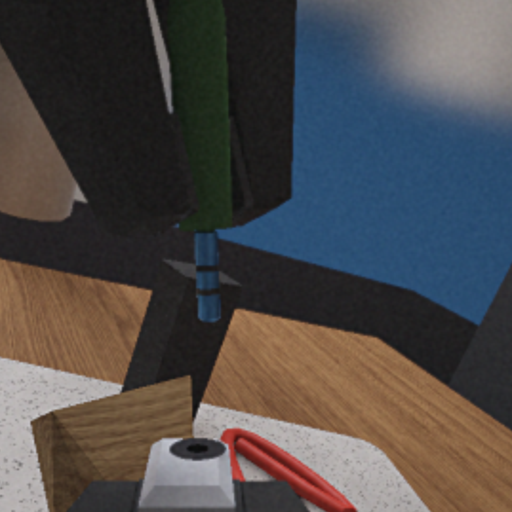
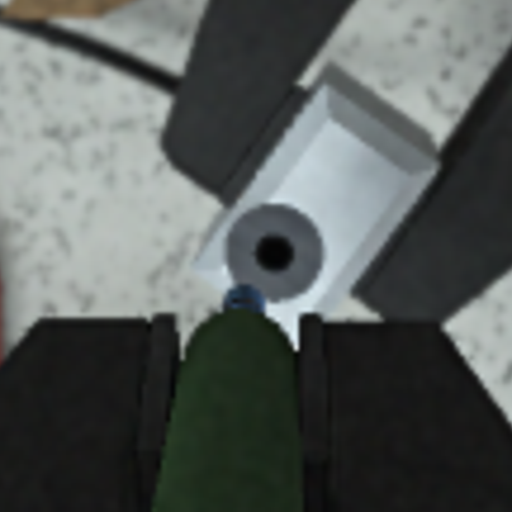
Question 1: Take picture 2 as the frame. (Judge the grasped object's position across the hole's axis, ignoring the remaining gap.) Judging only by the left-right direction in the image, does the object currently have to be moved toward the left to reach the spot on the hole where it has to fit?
No
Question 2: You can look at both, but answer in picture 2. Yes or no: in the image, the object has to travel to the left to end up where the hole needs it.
No
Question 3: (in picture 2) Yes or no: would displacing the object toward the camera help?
No
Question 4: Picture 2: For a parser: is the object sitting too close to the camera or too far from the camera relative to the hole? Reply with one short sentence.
It is too close to the camera.
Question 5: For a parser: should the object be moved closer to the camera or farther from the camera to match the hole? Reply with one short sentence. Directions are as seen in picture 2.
It should be moved farther from the camera.
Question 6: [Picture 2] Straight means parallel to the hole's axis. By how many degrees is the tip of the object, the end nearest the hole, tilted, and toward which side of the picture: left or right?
3° to the left
